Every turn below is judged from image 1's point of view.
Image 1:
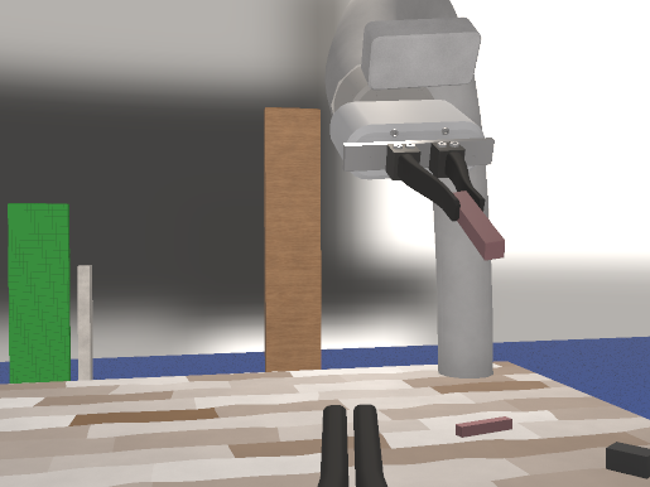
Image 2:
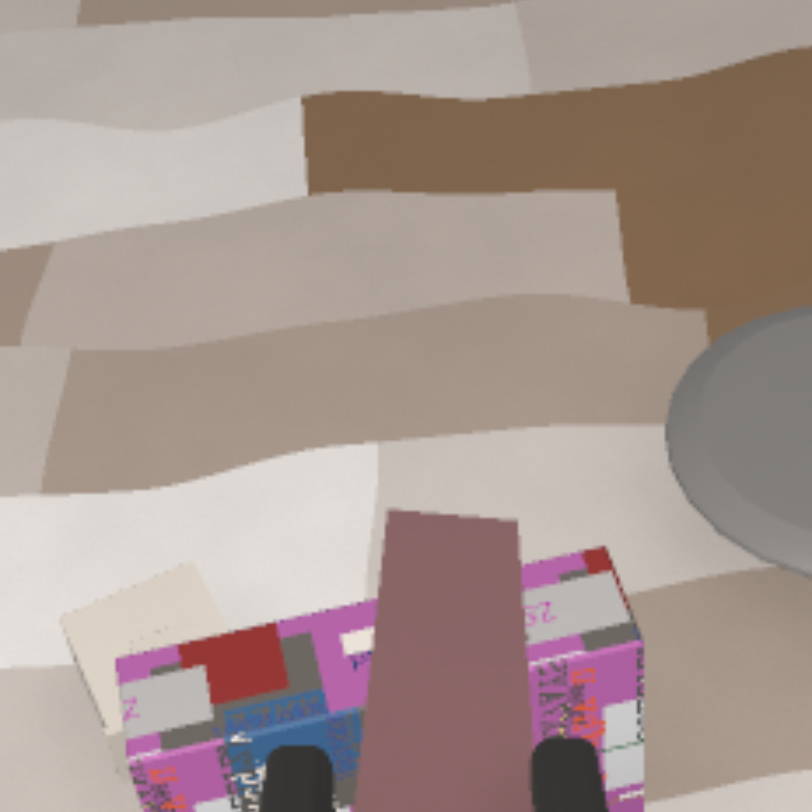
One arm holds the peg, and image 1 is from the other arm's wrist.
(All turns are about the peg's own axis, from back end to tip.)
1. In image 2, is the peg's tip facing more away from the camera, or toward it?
Away

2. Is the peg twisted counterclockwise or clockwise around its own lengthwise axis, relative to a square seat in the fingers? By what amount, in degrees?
7 degrees counterclockwise
